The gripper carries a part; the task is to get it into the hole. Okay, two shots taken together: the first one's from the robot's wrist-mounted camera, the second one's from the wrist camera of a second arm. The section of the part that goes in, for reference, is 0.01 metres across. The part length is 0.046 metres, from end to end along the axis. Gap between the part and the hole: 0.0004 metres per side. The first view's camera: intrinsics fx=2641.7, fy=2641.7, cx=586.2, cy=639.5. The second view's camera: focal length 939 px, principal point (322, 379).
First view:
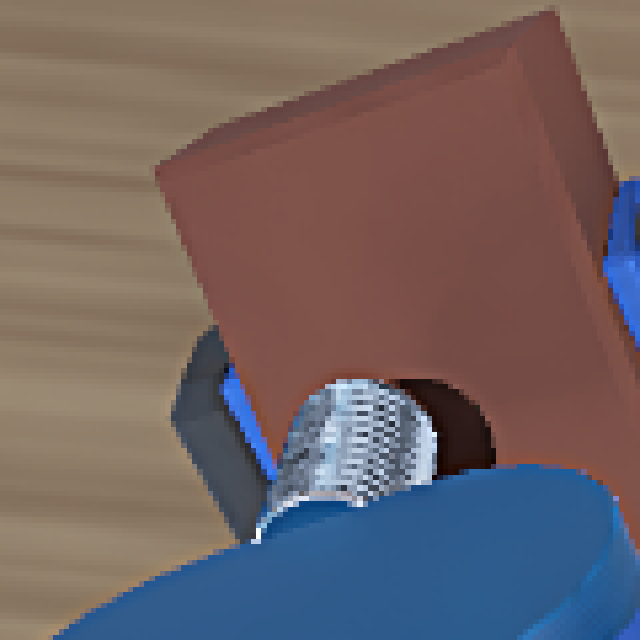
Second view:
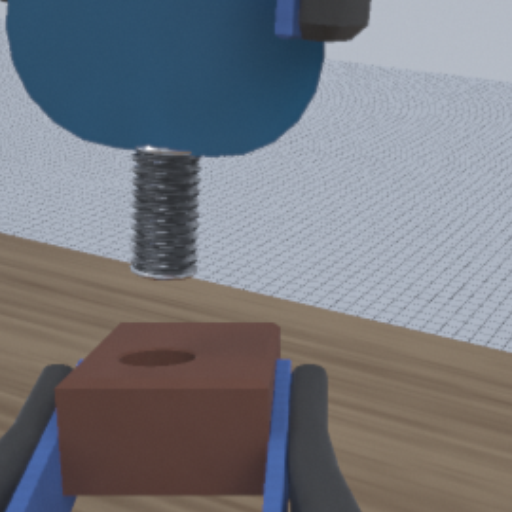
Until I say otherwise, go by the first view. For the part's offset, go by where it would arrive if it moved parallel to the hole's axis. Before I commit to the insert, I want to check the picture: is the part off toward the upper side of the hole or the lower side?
It's off toward the upper side in the picture.

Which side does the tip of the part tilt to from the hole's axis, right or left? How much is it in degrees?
7.7 deg left

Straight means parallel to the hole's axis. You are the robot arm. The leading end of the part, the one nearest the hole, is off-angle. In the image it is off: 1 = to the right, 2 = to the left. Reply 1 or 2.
2

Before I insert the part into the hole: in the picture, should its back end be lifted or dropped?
Lifted

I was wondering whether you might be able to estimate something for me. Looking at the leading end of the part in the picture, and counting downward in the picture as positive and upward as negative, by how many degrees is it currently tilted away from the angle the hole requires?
-5.9°
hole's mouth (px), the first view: (419, 452)
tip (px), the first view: (364, 442)
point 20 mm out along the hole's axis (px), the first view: (346, 549)
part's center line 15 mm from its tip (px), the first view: (335, 542)
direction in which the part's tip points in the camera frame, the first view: [0.04, -0.48, 0.88]
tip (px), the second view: (164, 271)
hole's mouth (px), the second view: (157, 356)
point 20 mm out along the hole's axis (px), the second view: (150, 214)
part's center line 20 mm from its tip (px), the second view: (167, 129)
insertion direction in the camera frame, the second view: [0.00, 0.96, 0.26]
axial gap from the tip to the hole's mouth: 11.5 mm
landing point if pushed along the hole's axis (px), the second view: (167, 349)
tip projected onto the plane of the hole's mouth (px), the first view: (406, 391)
